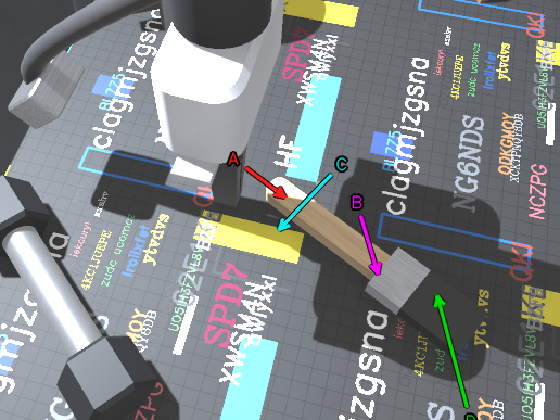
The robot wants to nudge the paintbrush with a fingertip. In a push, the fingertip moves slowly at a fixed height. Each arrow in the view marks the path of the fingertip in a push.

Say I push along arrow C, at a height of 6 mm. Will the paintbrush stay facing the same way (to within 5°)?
No.
